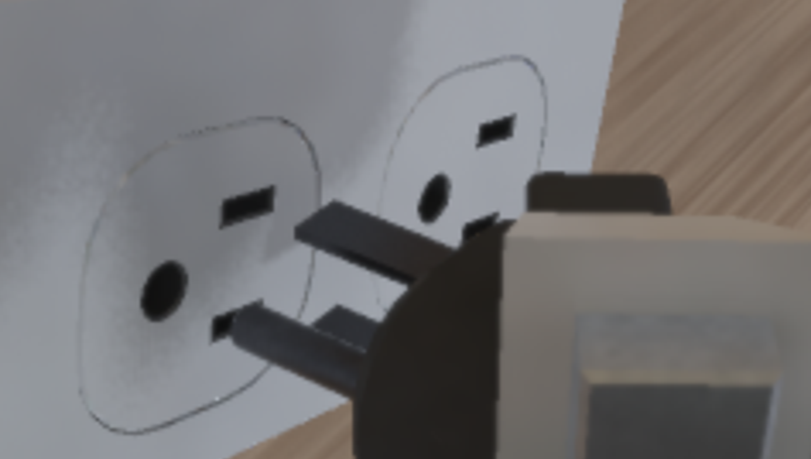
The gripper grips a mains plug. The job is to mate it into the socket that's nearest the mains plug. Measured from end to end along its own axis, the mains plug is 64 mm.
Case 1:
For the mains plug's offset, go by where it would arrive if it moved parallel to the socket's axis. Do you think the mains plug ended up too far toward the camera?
No
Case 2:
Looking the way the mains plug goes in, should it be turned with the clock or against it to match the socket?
With it
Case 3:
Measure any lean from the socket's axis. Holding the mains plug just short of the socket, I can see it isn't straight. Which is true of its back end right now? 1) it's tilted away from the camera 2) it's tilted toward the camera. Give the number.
1
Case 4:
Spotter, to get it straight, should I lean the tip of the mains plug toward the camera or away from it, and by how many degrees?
Away from the camera, 2°
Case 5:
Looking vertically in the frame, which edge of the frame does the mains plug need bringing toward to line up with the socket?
The bottom edge
